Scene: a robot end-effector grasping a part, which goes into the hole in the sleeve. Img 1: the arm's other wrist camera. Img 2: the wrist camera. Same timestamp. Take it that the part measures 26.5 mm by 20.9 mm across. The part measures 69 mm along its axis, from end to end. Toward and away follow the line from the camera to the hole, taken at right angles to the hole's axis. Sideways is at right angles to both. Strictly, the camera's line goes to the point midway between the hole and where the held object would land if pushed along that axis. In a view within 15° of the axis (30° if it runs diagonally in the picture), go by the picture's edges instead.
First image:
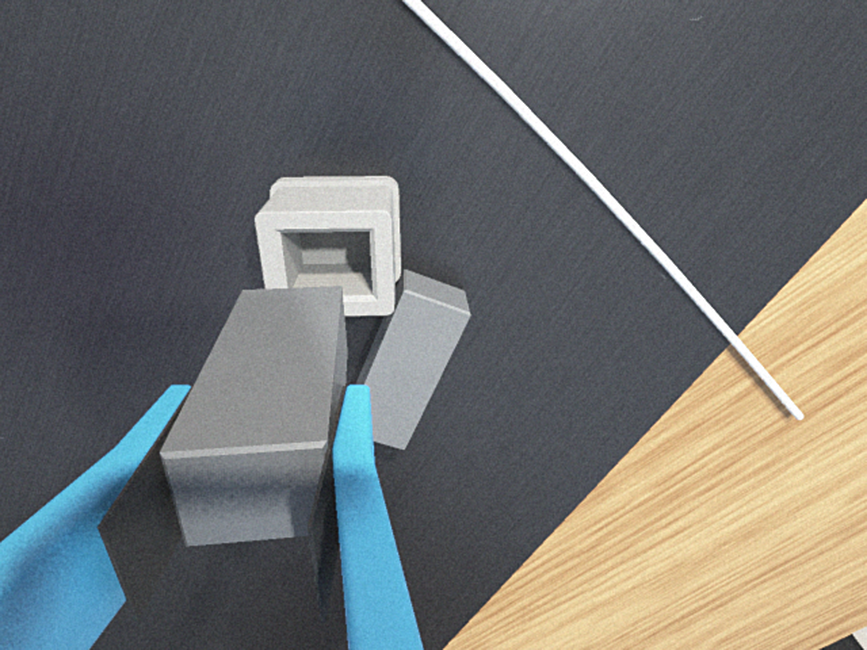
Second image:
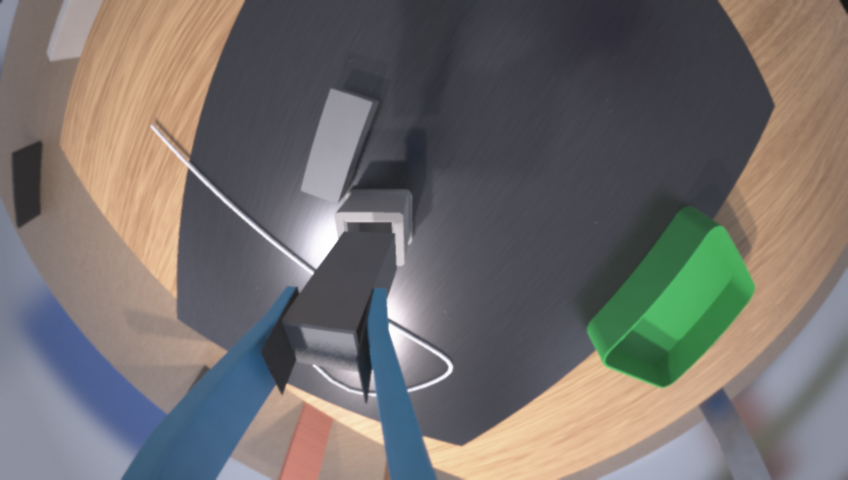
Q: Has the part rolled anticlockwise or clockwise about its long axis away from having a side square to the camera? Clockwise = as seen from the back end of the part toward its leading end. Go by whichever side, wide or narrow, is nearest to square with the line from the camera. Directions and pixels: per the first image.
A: anticlockwise

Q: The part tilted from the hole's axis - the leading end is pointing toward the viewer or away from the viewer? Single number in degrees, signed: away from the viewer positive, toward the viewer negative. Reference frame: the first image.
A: 2

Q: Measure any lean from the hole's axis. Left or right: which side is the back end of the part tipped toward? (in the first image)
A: Right

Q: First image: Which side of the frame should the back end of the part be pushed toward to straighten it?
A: Left

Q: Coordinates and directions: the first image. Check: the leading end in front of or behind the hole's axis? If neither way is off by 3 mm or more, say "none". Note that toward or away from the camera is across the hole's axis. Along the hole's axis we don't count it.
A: behind

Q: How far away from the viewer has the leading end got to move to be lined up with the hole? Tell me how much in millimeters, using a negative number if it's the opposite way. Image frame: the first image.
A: -8.4
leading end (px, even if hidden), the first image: (297, 321)
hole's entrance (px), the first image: (327, 266)
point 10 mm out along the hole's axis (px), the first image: (323, 279)
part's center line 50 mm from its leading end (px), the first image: (270, 430)
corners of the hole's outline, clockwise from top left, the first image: (279, 234), (369, 232), (372, 297), (287, 298)
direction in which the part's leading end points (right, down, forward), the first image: [-0.11, -0.44, 0.89]
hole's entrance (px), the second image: (369, 239)
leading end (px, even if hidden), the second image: (371, 249)
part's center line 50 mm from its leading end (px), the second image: (339, 314)
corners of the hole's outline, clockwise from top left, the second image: (345, 222), (391, 223), (393, 256), (349, 255)
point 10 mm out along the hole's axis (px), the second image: (366, 247)
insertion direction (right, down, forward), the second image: [0.05, -0.48, 0.87]
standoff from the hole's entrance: 24.5 mm
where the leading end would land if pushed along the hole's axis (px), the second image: (379, 229)
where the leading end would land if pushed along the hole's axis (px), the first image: (310, 286)
